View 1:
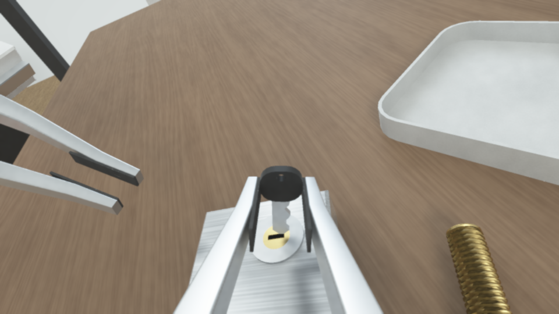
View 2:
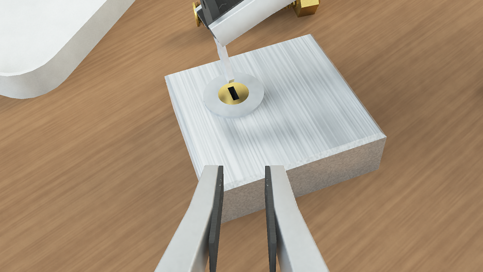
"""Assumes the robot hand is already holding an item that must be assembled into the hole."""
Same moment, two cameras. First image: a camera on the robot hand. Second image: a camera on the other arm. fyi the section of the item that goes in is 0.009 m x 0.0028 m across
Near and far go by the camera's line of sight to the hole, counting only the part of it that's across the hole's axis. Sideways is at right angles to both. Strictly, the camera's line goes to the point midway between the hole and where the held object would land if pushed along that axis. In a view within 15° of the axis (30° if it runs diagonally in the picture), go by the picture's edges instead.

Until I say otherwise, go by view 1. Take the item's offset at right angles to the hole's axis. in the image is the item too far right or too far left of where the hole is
too far right
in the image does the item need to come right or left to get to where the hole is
left
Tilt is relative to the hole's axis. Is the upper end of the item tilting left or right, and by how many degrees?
Right, 17 degrees
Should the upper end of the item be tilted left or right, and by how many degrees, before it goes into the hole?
Left, 17 degrees
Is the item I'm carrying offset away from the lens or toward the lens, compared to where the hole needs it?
It's offset toward the lens.
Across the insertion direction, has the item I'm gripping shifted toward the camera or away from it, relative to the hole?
It has shifted toward the camera.
